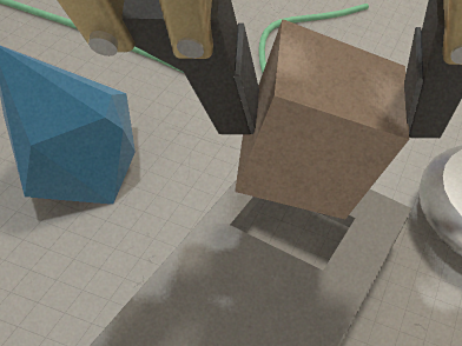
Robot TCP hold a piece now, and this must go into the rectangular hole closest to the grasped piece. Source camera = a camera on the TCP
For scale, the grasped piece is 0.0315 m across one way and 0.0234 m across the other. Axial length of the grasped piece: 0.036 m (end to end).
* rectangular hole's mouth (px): [294, 221]
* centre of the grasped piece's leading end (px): [294, 171]
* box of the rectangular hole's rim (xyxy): [229, 177, 355, 270]
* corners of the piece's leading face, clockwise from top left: [244, 123], [346, 154], [345, 219], [234, 191]
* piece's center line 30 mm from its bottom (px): [335, 98]
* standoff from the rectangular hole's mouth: 22.8 mm
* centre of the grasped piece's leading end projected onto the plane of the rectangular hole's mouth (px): [288, 223]
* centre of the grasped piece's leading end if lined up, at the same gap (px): [302, 170]

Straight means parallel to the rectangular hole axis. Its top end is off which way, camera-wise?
Toward the camera.

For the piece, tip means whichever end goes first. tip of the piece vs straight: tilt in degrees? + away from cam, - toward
+7°

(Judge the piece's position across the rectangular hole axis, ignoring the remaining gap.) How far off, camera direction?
1.1 mm too close to the camera.

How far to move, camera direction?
1.1 mm away from the camera.

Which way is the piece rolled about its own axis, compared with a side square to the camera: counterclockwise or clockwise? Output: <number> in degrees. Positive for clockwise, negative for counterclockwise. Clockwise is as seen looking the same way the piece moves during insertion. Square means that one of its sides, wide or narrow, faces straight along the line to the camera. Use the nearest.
-19

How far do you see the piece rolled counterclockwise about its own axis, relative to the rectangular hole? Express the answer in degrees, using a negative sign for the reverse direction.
26

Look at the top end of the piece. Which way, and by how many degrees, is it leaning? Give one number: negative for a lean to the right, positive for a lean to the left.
-14°
